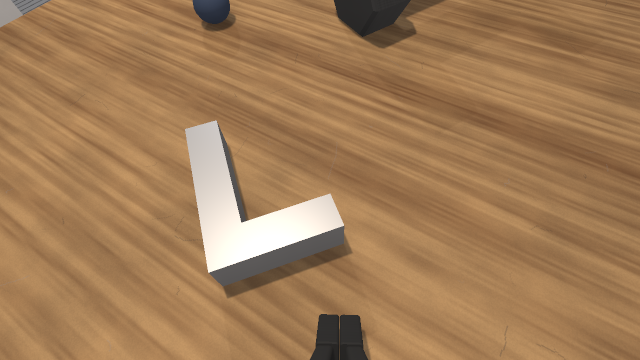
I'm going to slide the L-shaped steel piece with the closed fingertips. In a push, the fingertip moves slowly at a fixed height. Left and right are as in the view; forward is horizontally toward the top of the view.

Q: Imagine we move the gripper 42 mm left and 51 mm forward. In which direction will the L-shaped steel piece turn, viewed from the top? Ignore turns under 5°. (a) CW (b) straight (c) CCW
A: b
